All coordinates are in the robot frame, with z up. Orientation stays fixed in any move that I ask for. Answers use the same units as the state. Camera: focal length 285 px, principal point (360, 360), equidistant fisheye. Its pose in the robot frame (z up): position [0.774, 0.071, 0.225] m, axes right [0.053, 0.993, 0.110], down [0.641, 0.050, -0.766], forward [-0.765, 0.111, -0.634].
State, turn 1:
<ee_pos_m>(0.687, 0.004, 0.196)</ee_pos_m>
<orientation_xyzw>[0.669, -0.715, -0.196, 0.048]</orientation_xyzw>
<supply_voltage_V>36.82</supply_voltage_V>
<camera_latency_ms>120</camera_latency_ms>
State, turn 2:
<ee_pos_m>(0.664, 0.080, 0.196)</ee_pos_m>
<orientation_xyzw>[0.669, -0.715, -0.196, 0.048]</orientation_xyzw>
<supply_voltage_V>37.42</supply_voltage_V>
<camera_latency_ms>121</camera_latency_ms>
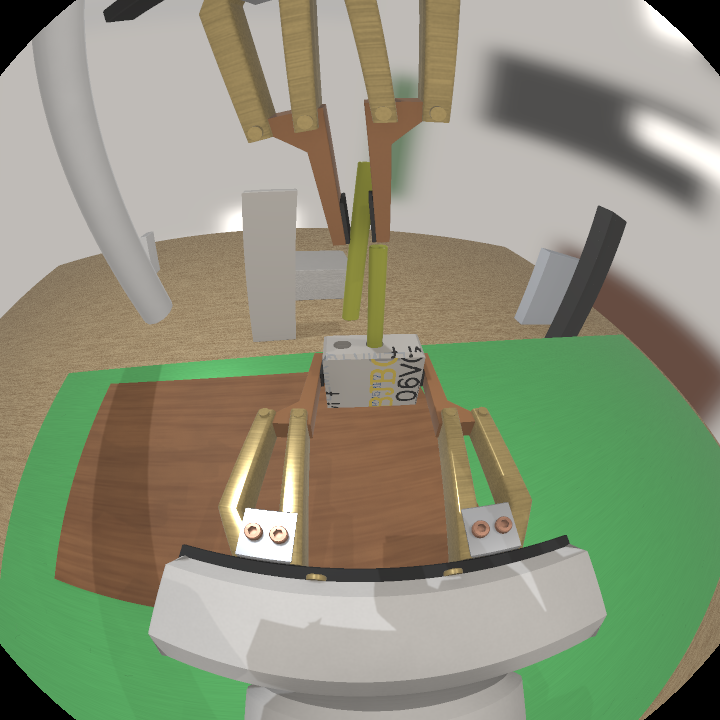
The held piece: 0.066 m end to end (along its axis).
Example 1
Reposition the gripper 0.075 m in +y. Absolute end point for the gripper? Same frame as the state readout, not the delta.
(0.664, 0.155, 0.196)
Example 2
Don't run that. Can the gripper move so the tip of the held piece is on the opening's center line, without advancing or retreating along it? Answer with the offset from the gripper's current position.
(-0.005, -0.004, 0.000)
